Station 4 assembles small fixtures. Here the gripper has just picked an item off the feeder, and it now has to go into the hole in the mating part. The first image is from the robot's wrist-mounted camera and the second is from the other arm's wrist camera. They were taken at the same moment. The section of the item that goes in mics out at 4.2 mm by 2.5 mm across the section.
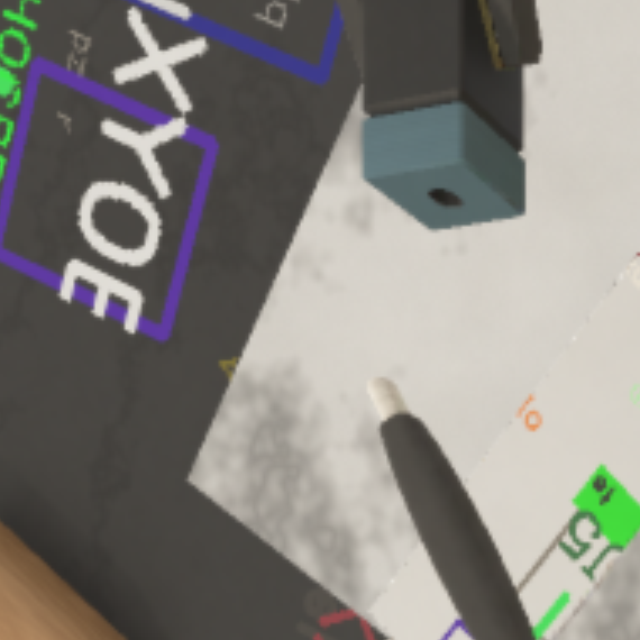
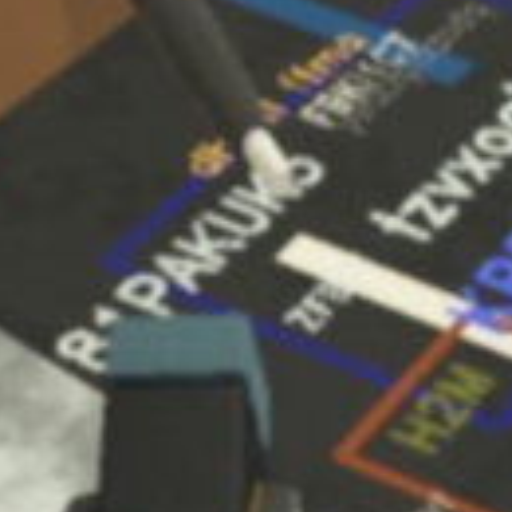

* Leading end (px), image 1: [381, 385]
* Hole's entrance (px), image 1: [445, 198]
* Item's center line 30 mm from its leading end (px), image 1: [489, 606]
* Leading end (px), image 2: [281, 184]
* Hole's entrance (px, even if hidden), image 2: [191, 359]
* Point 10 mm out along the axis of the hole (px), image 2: [195, 275]
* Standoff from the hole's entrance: 20.9 mm
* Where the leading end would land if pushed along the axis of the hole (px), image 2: [276, 354]
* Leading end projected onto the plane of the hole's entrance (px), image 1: [380, 207]
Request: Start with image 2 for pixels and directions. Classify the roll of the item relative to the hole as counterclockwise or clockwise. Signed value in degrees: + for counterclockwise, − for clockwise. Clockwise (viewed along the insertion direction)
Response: 1
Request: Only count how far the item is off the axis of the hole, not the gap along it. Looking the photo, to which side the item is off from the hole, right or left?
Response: Right
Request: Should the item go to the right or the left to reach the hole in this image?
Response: The left
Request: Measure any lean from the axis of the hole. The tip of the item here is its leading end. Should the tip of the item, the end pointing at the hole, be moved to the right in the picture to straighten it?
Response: No
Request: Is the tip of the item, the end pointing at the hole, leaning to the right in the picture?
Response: Yes
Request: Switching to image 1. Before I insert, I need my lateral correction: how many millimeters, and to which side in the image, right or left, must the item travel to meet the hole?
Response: 7.0 mm, right
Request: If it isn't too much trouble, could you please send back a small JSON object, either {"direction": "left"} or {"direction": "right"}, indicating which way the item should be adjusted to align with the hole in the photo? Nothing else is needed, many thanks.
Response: {"direction": "right"}
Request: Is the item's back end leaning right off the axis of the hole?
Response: Yes
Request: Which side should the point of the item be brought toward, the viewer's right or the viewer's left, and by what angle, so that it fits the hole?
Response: The viewer's right, 22°
